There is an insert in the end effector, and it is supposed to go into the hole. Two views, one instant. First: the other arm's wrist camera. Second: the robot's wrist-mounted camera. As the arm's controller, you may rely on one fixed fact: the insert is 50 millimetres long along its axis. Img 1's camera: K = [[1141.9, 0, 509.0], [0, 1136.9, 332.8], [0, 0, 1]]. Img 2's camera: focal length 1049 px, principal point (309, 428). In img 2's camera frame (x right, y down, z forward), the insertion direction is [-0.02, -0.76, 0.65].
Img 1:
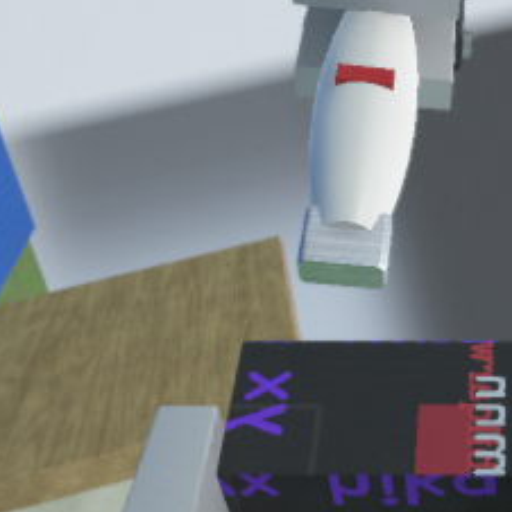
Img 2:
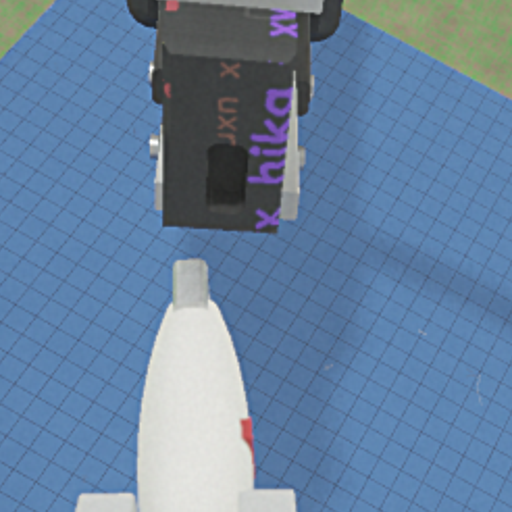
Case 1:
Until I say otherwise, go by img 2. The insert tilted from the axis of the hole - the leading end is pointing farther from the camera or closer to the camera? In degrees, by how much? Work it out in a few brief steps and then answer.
If it were straight, the insert would be seen about 42° from end-on
It's seen about 41° from end-on
Its tail end leans 42 - 41 = 1° closer to the camera, so its leading end points farther from the camera
=> 1° farther
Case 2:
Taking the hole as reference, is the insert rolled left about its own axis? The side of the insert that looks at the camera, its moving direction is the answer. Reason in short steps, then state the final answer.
Across its leading end, its midline runs from (177, 289) to (208, 287)
Matched to the hole, that would run from (177, 288) to (208, 289)
So it's rolled about 7° left
=> Yes
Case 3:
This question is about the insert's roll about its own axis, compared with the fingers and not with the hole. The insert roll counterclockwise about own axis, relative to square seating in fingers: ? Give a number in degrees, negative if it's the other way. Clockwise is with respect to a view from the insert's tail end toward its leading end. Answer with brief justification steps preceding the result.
Across its leading end, its midline runs from (177, 289) to (208, 287)
Square in the fingers, that would run from (177, 289) to (208, 287)
So it's rolled about 0°
=> 0
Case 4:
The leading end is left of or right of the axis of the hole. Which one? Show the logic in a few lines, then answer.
Leading end at (192, 288), hole at (226, 179)
Gap along the axis ≈ 18.6 mm
Pushed straight in, it lands at (199, 198)
Its miss has a component of 25.8 px left
Scale that way ≈ 7.31 px/mm
Offset = 25.8 / 7.31 = 3.5 mm
=> Left
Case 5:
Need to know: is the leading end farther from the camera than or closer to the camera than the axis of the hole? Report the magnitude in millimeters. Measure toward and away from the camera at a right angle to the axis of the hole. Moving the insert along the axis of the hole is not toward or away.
3.5 mm farther
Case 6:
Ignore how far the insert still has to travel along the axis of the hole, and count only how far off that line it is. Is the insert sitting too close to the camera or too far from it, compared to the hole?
Too far
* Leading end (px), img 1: (341, 274)
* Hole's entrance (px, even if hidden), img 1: (354, 384)
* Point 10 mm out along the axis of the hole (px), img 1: (362, 310)
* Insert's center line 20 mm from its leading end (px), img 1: (359, 152)
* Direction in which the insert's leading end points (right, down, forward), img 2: [-0.08, -0.75, 0.66]
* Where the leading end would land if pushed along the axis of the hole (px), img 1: (324, 405)
